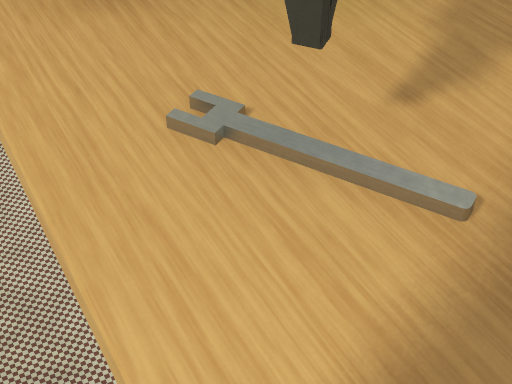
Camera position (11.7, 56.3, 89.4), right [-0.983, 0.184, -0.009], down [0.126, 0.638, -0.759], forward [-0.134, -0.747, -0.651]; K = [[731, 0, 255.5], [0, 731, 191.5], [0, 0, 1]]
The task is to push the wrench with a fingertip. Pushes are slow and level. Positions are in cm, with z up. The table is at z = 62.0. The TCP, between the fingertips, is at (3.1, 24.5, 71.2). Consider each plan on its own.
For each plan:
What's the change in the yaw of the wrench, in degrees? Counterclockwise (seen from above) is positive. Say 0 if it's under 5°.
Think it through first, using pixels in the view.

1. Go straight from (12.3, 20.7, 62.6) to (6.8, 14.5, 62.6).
Center of mass: (301, 149)
Path: (141, 153) to (216, 89)
Looking along the push, its line passes 8.1 cm left of the center of mass.
Pushing on the left turns it clockwise.
Answer: -25

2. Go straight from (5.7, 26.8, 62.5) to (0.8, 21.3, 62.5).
Center of mass: (301, 149)
Path: (268, 206) to (328, 137)
Looking along the push, its line passes 0.9 cm right of the center of mass.
Pushing on the right turns it counterclockwise.
Answer: 18

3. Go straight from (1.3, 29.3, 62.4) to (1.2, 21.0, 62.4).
Center of mass: (301, 149)
Path: (358, 227) to (322, 136)
Looking along the push, its line passes 1.6 cm right of the center of mass.
Pushing on the right turns it counterclockwise.
Answer: 21
